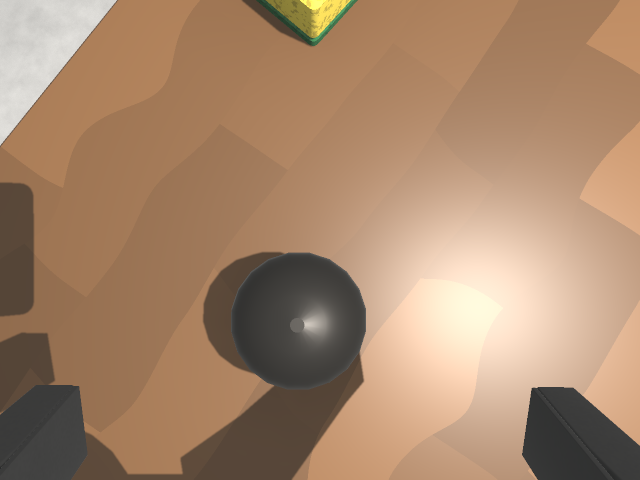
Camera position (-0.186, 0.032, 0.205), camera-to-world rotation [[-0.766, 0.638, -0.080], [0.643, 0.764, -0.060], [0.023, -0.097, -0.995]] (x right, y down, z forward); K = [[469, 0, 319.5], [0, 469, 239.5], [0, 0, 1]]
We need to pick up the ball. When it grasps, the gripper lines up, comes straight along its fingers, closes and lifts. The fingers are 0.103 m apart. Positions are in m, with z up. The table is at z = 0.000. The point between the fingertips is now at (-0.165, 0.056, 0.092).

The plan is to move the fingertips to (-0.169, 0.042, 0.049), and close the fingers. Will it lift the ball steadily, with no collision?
No

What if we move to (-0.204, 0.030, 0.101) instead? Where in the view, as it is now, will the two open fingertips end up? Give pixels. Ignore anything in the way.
(134, 223) and (591, 229)
